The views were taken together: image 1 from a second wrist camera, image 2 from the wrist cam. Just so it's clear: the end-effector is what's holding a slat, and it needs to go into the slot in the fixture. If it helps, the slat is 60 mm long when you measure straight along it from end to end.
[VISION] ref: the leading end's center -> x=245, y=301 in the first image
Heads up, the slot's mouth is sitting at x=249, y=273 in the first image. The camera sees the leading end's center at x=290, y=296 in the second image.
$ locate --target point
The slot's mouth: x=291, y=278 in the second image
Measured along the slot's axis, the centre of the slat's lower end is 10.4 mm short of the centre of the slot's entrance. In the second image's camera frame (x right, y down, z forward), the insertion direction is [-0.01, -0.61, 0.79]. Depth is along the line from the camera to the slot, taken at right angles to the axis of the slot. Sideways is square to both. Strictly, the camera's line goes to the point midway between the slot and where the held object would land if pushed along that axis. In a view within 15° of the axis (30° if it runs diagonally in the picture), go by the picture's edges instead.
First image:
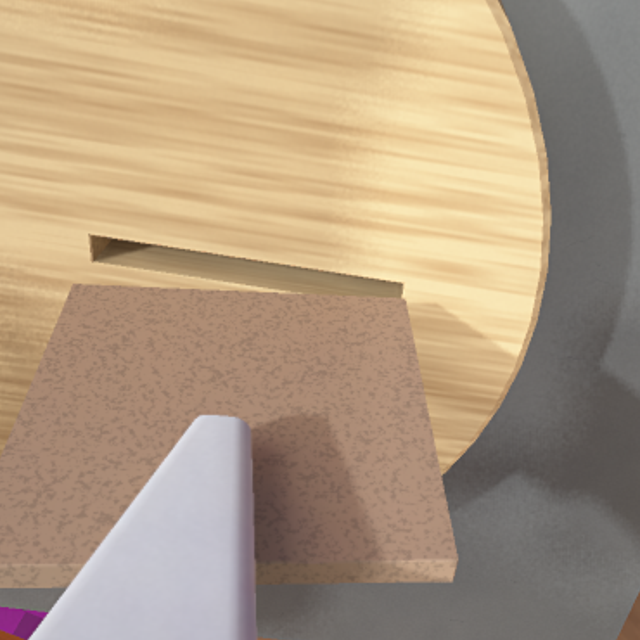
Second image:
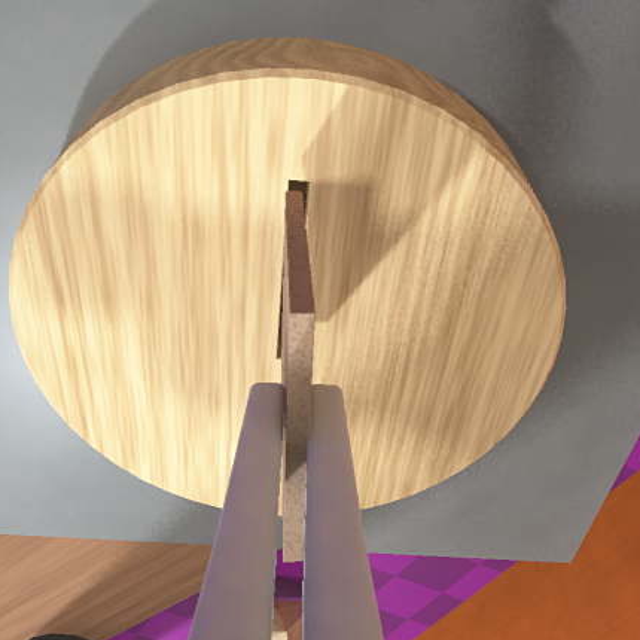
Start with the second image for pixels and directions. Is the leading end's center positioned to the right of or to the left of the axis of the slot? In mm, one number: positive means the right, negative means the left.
0

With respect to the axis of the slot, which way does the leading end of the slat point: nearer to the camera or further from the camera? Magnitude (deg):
8 degrees further

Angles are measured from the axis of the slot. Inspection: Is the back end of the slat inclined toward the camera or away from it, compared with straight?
The back end is inclined 8° toward the camera.

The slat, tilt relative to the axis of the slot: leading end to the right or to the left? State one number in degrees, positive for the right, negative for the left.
-3

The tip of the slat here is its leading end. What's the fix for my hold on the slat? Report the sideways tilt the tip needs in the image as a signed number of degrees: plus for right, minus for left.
3°

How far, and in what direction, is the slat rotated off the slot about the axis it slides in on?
2 degrees counterclockwise

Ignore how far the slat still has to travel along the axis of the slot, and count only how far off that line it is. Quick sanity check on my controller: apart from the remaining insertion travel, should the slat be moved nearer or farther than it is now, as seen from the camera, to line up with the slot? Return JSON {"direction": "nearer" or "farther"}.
{"direction": "farther"}
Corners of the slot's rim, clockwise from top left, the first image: x=90, y=235, x=404, y=284, x=400, y=309, x=92, y=262
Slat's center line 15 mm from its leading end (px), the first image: x=240, y=351
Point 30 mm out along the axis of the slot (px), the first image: x=210, y=360
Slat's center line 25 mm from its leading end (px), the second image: x=292, y=348
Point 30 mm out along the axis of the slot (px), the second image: x=287, y=350
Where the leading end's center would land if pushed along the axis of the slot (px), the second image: x=292, y=274
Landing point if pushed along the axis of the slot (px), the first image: x=256, y=274
